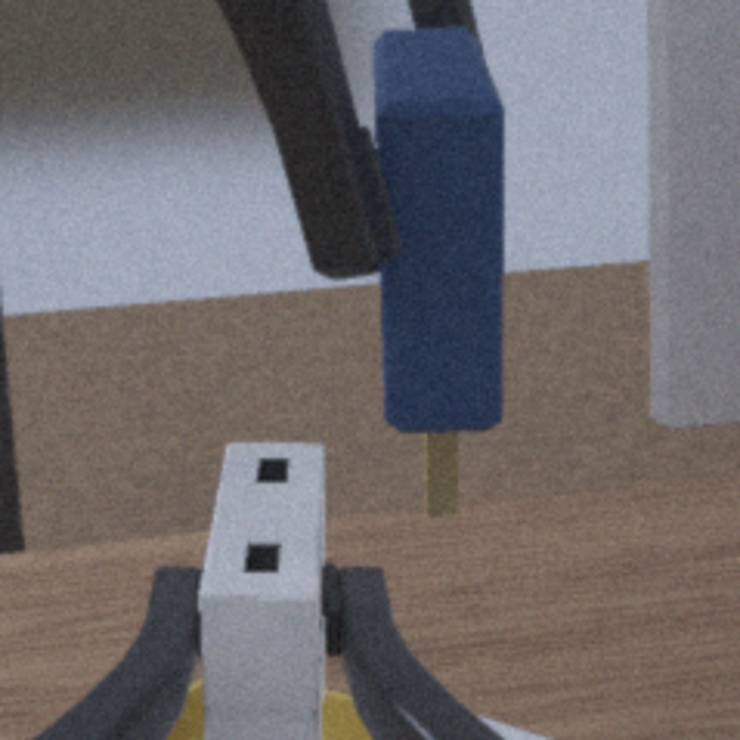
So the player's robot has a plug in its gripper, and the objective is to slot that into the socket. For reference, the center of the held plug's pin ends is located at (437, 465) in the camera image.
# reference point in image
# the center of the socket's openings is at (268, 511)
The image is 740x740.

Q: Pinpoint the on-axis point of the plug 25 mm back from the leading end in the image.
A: (434, 294)

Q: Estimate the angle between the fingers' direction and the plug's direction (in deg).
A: 13.2 degrees

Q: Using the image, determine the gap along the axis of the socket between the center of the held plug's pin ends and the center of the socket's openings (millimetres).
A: 5.5 mm

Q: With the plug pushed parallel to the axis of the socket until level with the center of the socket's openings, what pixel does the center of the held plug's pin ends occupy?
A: (436, 500)

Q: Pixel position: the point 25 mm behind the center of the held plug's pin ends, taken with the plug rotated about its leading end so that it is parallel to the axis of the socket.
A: (444, 296)

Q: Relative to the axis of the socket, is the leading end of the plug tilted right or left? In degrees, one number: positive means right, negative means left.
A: 2.9

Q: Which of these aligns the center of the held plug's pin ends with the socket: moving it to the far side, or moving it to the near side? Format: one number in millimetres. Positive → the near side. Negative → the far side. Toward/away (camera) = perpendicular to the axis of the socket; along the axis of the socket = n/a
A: 4.0

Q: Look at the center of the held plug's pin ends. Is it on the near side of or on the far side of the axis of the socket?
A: far side

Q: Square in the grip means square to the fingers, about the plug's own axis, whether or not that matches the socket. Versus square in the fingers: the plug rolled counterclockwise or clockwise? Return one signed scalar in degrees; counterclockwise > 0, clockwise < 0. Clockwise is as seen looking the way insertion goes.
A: 16.7

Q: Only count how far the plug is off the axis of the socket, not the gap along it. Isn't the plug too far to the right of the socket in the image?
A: Yes

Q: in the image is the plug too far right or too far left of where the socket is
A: too far right
